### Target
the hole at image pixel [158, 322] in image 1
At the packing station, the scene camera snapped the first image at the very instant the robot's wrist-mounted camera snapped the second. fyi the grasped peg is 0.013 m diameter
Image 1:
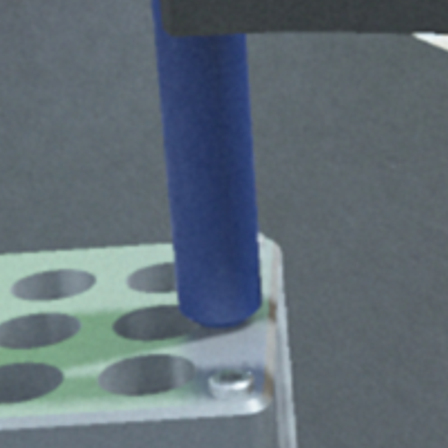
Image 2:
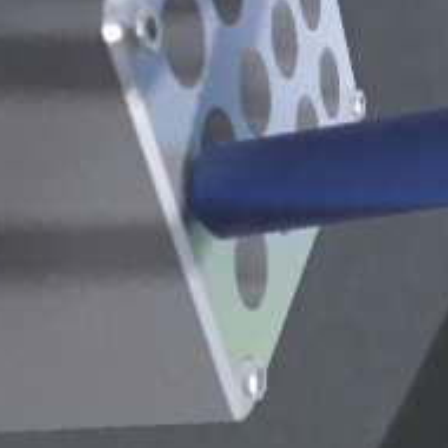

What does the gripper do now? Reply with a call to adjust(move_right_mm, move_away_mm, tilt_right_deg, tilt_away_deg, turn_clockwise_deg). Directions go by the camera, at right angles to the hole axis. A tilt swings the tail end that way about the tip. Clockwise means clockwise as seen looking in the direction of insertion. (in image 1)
adjust(-9.6, 1.0, -1, 7, 0)
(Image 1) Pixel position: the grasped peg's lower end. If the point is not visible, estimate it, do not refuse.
(221, 314)
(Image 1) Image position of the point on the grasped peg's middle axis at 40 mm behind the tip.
(202, 69)
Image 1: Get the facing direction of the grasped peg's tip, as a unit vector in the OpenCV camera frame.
[0.05, 0.91, 0.42]
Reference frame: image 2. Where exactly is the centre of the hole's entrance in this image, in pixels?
(220, 156)
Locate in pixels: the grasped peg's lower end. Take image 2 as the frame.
(204, 194)
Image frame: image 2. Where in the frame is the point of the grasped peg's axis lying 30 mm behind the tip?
(417, 161)
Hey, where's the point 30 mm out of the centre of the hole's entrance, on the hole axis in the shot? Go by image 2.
(428, 143)
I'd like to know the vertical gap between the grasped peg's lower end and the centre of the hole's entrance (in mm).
1 mm
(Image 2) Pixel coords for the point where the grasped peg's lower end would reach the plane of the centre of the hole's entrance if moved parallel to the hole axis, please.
(199, 194)
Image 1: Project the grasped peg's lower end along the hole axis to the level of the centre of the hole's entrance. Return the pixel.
(221, 318)
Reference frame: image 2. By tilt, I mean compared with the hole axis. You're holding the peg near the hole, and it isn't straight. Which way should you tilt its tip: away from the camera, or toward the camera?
toward
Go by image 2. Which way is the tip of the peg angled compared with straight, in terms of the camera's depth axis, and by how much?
Away from the camera, 5°
